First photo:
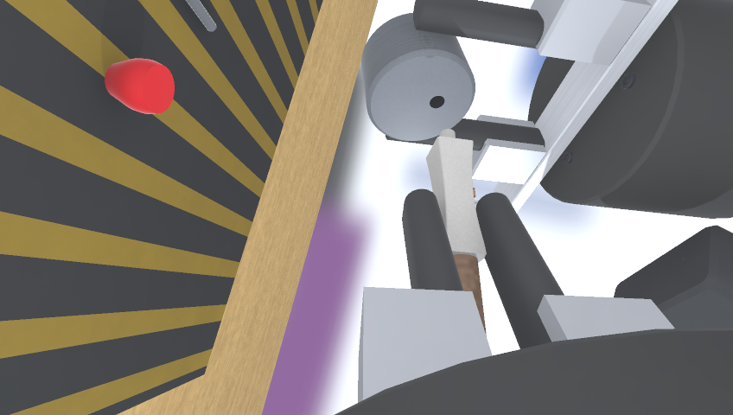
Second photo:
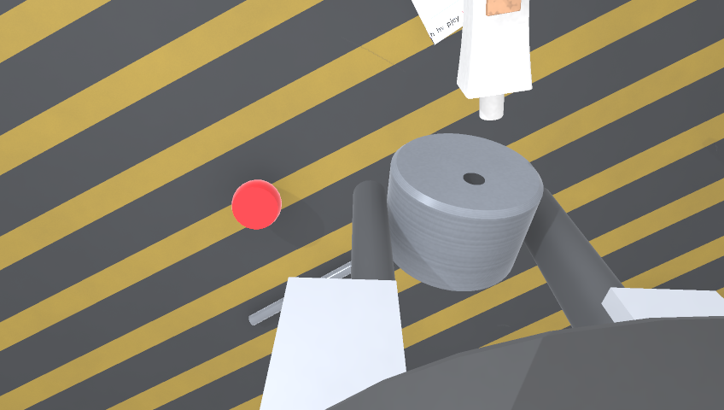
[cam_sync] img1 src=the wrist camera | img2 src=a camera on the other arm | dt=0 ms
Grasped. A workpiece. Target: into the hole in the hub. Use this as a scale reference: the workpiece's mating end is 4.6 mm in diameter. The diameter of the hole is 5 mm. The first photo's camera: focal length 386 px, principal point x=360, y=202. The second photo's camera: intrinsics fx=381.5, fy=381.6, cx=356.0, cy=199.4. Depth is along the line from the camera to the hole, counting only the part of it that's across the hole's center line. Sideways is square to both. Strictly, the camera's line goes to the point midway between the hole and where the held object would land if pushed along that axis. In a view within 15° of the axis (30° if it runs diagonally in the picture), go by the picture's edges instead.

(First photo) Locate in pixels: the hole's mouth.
x=437, y=102
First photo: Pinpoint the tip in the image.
x=447, y=133
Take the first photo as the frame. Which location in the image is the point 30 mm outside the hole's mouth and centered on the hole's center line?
x=458, y=167
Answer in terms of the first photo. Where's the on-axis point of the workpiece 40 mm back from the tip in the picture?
x=458, y=258
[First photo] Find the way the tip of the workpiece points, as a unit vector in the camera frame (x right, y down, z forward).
[0.03, -0.88, 0.47]
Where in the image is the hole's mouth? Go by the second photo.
x=474, y=178
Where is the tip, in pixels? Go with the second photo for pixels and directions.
x=491, y=116
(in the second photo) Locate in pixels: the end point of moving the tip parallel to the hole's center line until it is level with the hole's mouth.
x=474, y=178
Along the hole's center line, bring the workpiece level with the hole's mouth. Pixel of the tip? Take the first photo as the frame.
x=437, y=102
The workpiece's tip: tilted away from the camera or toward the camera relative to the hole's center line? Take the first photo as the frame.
toward
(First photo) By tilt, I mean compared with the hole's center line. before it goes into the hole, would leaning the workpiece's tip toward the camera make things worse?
yes
